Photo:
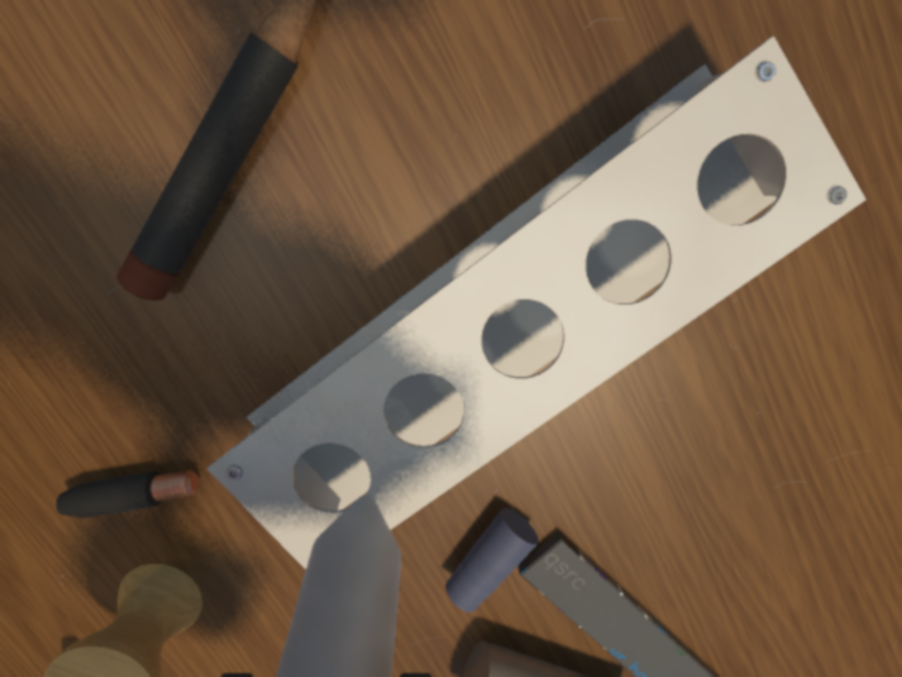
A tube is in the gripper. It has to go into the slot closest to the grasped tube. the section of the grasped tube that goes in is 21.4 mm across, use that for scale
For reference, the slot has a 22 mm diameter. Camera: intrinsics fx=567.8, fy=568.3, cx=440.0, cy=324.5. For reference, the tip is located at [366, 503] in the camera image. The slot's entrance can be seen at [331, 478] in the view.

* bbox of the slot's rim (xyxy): [292, 443, 370, 513]
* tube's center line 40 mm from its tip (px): [342, 636]
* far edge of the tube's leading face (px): [363, 510]
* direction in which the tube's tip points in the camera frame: [0.00, -0.38, 0.92]
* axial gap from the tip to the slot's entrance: 8.8 mm
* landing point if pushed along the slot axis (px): [369, 485]
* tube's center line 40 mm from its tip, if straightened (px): [342, 615]
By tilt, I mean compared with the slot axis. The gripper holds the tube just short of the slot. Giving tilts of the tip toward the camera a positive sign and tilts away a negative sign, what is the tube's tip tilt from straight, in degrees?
+8°
